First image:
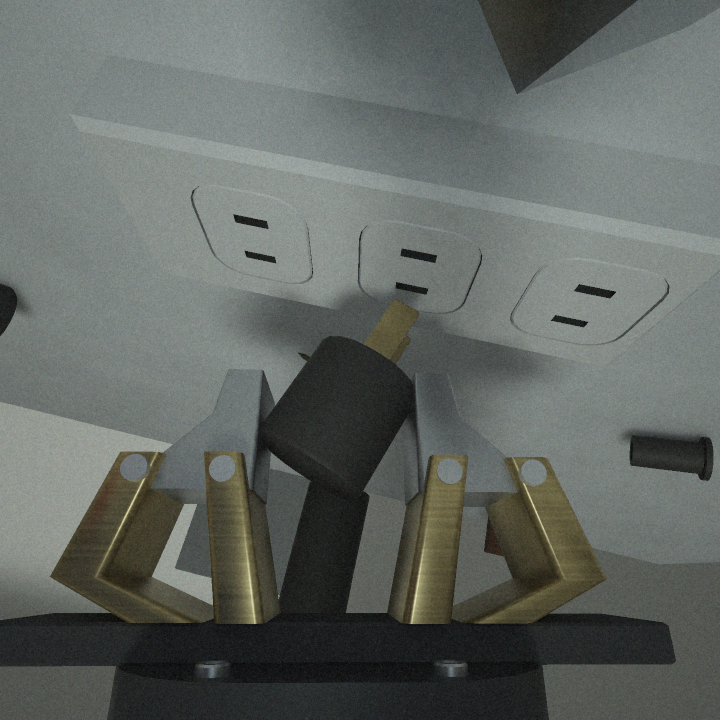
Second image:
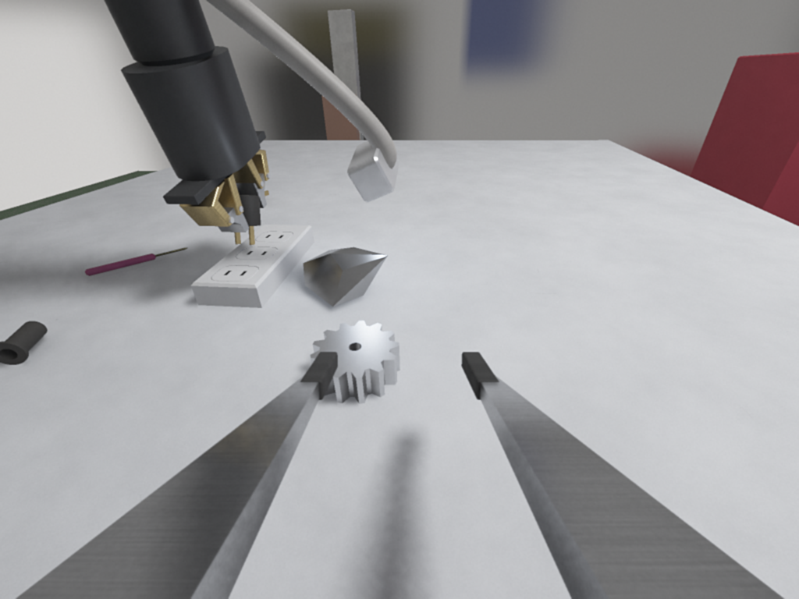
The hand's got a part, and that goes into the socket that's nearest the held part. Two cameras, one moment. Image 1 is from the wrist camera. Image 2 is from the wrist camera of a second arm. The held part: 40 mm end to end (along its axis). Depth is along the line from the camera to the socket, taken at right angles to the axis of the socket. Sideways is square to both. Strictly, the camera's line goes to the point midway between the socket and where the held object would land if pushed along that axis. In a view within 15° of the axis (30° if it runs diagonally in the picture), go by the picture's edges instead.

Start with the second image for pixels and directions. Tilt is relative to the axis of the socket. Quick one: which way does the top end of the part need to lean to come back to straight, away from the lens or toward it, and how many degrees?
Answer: Toward the lens, 15°
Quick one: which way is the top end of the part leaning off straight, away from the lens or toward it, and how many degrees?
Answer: Away from the lens, 15°
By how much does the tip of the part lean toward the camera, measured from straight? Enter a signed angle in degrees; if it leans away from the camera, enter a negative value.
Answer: 15°
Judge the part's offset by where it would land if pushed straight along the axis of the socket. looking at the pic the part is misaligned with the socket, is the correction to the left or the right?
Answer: to the right
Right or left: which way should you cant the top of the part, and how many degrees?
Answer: Left, 10 degrees
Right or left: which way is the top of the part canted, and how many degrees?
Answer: Right, 10 degrees
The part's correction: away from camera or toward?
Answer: Toward the camera.
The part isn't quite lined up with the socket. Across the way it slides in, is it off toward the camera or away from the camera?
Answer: away
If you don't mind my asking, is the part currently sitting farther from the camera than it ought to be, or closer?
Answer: farther
